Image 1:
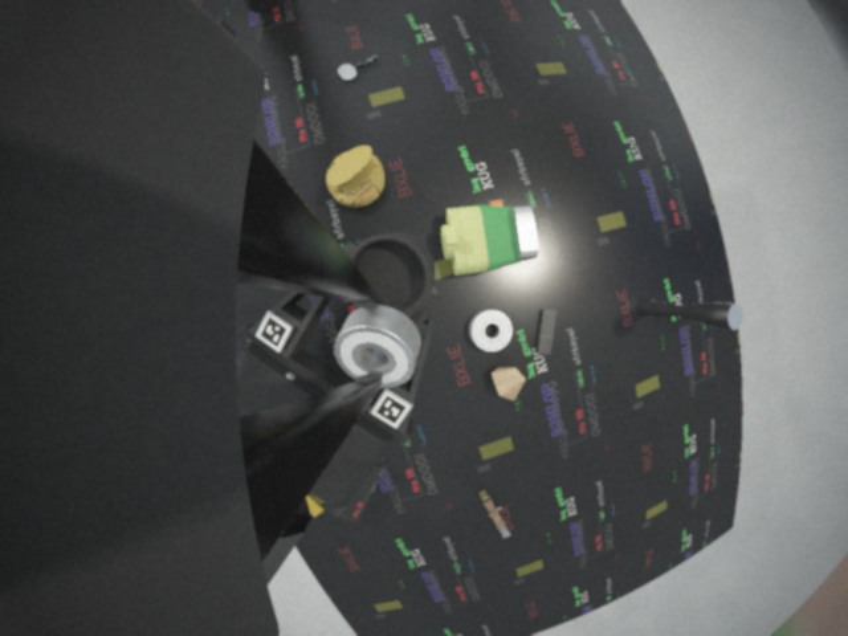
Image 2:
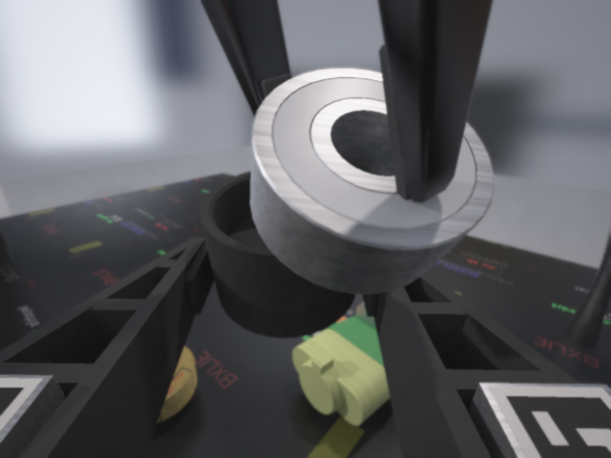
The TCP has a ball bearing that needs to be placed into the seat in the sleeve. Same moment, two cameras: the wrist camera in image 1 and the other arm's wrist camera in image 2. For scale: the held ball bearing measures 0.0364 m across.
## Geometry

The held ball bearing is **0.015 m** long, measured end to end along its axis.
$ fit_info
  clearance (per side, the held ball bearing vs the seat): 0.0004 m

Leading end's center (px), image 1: [382, 337]
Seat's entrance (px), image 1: [386, 278]
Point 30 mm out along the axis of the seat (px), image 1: [370, 290]
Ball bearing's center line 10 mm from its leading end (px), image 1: [376, 351]
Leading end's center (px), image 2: [348, 201]
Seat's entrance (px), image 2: [284, 201]
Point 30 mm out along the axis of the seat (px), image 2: [279, 78]
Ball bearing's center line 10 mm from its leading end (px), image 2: [365, 164]
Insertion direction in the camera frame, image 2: [0.01, 0.81, 0.59]
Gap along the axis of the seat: 13 mm
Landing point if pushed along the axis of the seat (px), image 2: [343, 254]
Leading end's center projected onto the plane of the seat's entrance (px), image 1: [387, 329]

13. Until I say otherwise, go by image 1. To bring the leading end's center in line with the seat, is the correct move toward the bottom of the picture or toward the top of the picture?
Up

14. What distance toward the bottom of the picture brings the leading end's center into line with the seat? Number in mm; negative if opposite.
-25

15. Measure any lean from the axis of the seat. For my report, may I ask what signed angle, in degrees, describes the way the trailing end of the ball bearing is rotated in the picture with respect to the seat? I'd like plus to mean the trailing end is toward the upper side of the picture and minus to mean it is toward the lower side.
-23°

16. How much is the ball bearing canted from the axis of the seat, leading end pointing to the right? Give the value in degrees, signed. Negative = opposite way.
4

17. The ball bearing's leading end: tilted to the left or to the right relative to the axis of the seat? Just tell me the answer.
Right
